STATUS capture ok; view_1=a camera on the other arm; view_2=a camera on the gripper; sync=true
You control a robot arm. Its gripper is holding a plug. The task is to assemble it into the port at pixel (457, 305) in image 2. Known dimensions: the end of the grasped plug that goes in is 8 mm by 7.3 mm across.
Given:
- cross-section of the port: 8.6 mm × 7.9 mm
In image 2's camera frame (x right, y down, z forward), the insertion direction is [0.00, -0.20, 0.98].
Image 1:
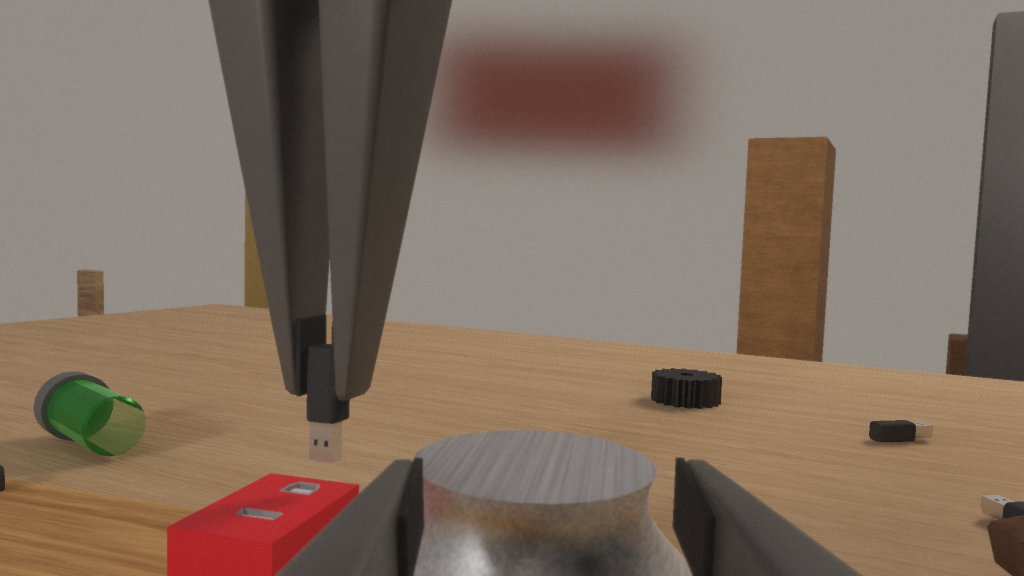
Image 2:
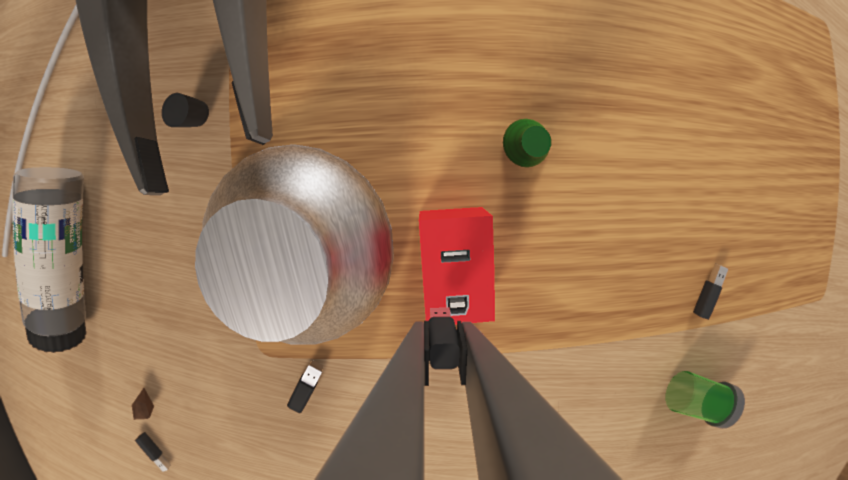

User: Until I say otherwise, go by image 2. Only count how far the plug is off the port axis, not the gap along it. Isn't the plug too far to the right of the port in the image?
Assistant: No
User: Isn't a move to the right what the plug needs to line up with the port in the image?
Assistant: Yes
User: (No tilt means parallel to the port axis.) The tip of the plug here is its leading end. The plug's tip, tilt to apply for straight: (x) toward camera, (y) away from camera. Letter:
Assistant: y
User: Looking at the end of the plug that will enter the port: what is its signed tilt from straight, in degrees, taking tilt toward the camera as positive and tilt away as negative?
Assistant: 2°
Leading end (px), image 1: (327, 459)
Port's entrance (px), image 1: (302, 488)
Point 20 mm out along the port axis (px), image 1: (302, 423)
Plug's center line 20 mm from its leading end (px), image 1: (328, 393)
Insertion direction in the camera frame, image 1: [-0.03, 1.00, 0.08]
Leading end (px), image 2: (439, 315)
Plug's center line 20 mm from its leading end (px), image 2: (442, 337)
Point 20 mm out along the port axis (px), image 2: (461, 323)
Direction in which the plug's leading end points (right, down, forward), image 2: [-0.02, -0.23, 0.97]
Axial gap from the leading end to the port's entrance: 10 mm
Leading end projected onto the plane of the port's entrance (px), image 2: (438, 306)
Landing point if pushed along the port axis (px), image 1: (327, 491)
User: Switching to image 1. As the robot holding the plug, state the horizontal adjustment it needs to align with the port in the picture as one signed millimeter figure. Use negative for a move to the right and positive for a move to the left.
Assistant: +7 mm
